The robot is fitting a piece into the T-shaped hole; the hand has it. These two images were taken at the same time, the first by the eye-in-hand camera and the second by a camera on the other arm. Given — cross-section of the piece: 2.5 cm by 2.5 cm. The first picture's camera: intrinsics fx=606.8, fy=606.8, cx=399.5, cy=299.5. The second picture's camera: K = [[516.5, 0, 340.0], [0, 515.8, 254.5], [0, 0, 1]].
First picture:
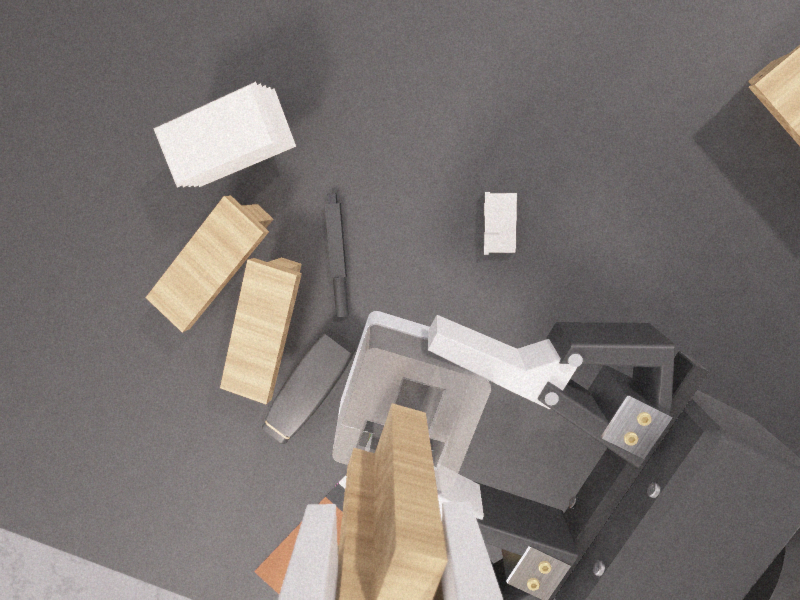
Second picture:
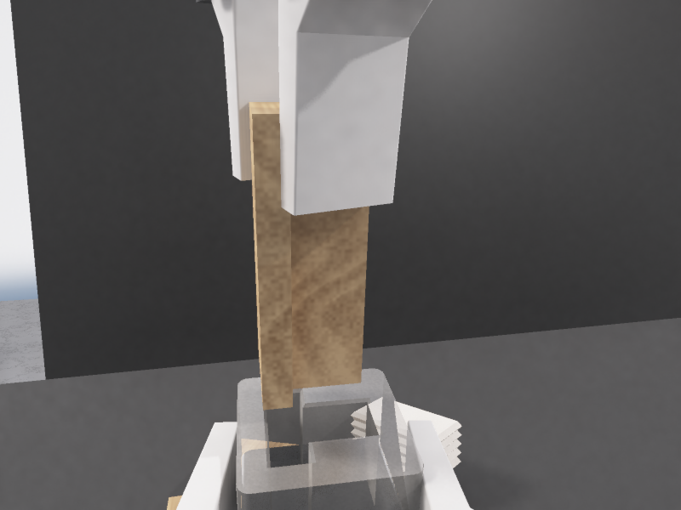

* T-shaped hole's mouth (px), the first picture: (410, 422)
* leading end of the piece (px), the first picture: (396, 442)
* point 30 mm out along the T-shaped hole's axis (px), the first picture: (414, 471)
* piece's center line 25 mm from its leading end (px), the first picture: (398, 488)
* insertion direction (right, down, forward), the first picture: [-0.02, -0.27, 0.96]
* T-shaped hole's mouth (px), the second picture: (321, 420)
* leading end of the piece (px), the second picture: (309, 374)
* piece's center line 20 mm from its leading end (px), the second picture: (309, 305)
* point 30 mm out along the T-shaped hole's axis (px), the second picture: (322, 318)
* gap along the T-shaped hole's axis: 11 mm
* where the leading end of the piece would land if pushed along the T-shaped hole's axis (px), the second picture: (309, 411)
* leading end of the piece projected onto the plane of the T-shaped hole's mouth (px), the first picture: (396, 425)
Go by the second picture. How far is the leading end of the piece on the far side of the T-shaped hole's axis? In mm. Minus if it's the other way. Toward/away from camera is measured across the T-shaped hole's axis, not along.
4
